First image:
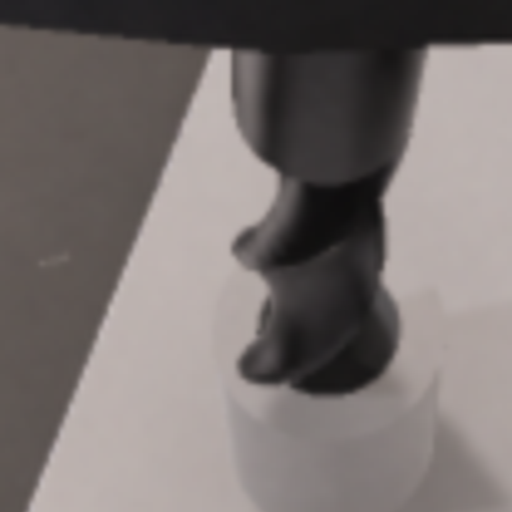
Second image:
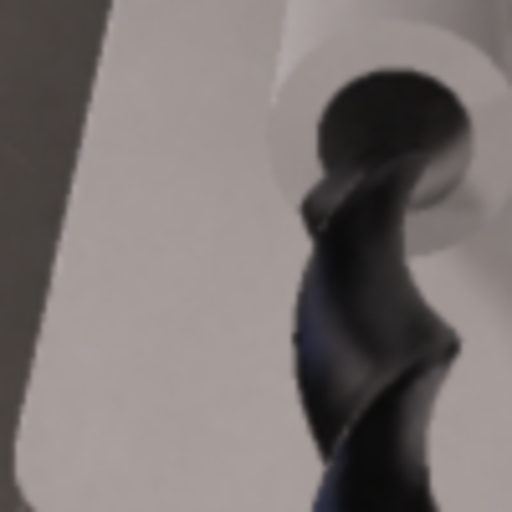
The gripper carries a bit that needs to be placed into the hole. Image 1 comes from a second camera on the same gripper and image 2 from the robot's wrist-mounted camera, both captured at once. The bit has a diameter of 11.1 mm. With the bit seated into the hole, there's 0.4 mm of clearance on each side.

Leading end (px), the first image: [299, 343]
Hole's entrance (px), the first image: [329, 328]
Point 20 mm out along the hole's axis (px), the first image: [327, 230]
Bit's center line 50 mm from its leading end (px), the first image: [324, 100]
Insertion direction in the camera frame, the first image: [-0.08, 0.50, 0.86]
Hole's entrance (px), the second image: [395, 142]
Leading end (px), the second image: [364, 185]
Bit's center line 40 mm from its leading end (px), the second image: [389, 495]
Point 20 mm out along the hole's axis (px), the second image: [393, 254]
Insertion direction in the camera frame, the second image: [0.00, -0.38, 0.93]
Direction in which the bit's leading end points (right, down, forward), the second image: [-0.05, -0.44, 0.90]
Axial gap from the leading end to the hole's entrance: 2.6 mm
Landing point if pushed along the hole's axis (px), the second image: [365, 171]
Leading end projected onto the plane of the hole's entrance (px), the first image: [299, 354]
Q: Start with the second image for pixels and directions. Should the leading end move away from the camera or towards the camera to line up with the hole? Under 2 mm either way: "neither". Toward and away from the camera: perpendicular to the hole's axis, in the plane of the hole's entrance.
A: Towards
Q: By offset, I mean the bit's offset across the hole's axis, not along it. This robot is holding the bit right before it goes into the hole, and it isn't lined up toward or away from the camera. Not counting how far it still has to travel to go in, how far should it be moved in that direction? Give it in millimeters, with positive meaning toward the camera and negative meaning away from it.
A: +2.5 mm
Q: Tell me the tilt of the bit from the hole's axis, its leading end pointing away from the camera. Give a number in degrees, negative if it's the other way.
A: -4
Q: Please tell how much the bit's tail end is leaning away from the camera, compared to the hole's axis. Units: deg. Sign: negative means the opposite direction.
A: +4
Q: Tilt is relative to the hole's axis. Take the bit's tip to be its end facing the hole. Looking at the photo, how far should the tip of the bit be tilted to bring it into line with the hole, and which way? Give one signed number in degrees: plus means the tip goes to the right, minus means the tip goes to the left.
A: 3°
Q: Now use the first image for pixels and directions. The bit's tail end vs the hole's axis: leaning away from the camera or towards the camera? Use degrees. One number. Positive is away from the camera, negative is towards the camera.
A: -4
